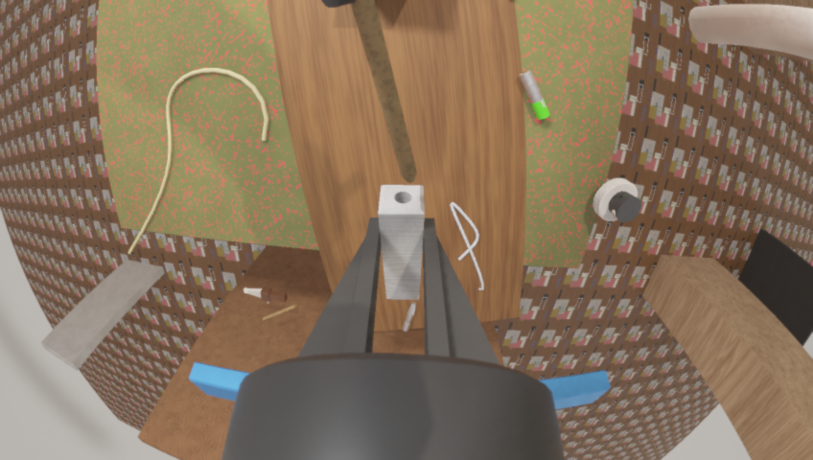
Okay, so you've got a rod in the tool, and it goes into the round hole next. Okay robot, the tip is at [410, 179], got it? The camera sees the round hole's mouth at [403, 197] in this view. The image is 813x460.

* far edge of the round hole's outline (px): [403, 191]
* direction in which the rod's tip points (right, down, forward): [0.18, 0.55, 0.81]
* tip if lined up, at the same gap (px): [402, 173]
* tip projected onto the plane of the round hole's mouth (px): [410, 203]
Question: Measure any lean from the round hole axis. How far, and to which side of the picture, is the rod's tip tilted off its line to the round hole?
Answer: 11° to the right
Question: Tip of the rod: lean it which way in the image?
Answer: Left
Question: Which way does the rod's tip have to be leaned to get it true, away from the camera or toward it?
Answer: Toward
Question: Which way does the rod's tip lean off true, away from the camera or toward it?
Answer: Away
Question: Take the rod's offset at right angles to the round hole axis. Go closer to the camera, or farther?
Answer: Farther.
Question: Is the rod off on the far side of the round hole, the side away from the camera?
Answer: No
